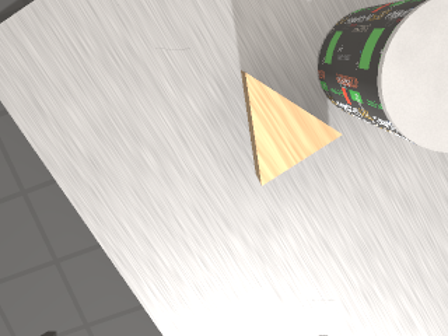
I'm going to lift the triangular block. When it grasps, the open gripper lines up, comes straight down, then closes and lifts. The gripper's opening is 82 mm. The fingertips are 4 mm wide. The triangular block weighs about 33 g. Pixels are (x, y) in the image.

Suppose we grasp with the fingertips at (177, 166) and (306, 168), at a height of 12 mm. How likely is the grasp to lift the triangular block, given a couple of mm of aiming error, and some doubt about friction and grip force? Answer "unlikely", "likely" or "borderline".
borderline
